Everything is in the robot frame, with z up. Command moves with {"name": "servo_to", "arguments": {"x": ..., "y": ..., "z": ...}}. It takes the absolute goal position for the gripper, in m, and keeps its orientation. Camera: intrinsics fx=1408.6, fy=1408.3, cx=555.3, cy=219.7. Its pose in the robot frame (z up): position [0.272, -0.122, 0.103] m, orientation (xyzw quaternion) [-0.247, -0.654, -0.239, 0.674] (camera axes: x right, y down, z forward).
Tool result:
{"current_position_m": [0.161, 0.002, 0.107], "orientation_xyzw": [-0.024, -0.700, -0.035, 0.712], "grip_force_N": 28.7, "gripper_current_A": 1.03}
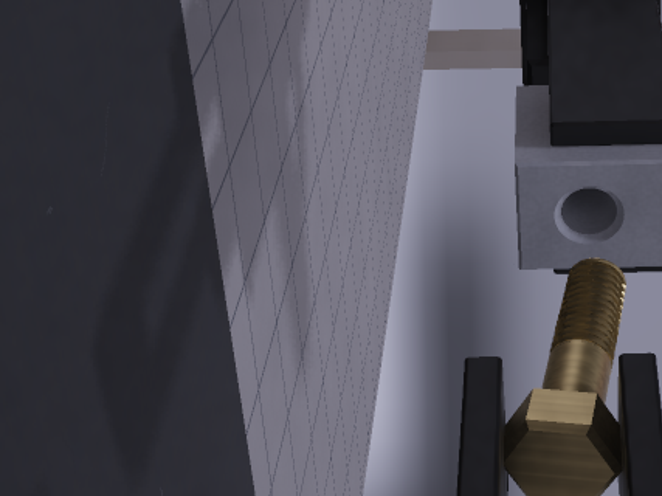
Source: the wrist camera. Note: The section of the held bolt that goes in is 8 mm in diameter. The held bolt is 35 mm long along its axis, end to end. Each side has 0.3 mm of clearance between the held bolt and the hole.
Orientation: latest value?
[-0.024, -0.700, -0.035, 0.712]
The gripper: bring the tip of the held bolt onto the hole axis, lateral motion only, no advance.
{"name": "servo_to", "arguments": {"x": 0.162, "y": 0.012, "z": 0.107}}
